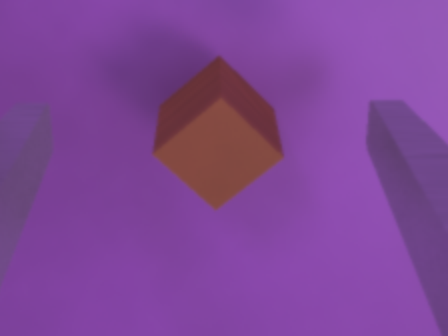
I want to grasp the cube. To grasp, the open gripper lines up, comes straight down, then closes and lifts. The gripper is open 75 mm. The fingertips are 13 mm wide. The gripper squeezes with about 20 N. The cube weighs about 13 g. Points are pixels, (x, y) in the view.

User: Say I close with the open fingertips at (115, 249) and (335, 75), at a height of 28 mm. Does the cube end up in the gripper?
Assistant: No.
